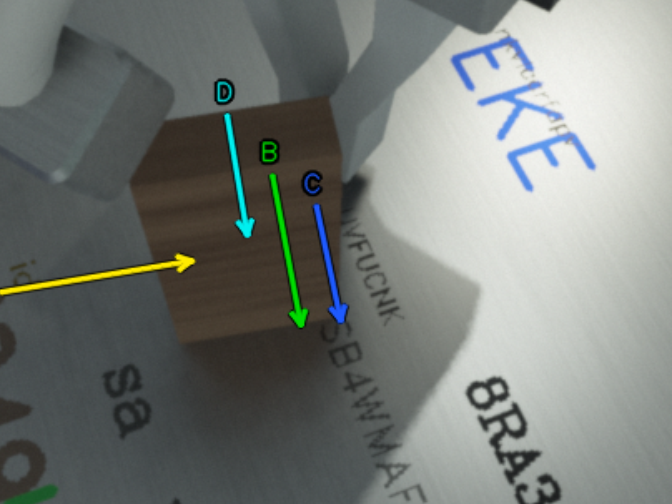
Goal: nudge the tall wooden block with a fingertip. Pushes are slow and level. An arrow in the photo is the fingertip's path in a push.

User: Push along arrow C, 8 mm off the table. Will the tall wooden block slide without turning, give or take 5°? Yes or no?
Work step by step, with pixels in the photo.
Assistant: The push goes from (316, 206) to (340, 320).
In the photo, it goes mostly down.
The center of mass is at (245, 234). Projected to the push's height, it's at (253, 292).
The push's line passes right of the center of mass.
Pushing down, right of the center of mass, turns it clockwise.
Answer: No
